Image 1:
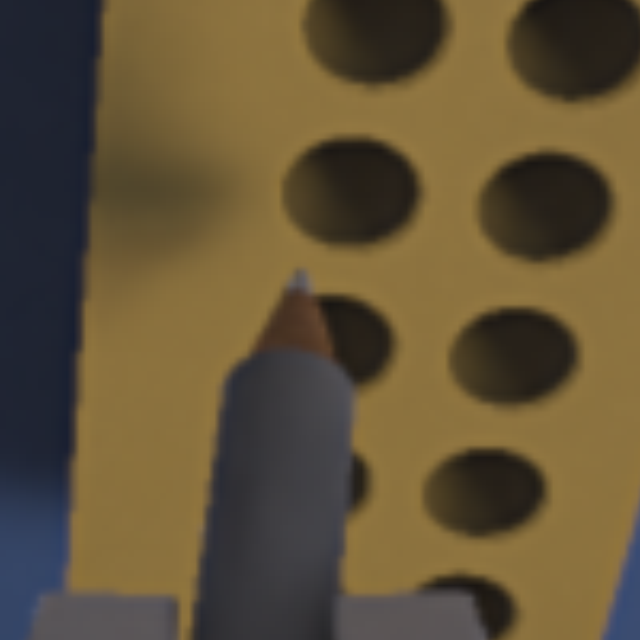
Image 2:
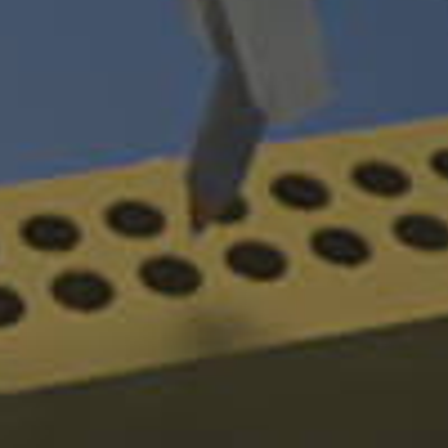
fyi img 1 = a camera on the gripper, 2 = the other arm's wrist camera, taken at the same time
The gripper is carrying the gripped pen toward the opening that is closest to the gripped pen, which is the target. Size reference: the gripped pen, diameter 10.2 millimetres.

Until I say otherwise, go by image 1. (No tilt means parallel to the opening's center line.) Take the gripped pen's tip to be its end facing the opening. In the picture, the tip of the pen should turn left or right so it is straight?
left

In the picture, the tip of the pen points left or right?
right

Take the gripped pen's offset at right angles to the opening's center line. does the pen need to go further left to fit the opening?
no

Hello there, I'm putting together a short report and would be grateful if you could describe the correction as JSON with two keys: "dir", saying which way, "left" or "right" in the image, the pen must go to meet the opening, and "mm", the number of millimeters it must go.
{"dir": "right", "mm": 4.3}

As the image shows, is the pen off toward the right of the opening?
No

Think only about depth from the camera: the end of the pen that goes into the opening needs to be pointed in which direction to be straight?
Away from the camera

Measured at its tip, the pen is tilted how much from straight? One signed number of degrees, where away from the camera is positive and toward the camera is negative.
-5°
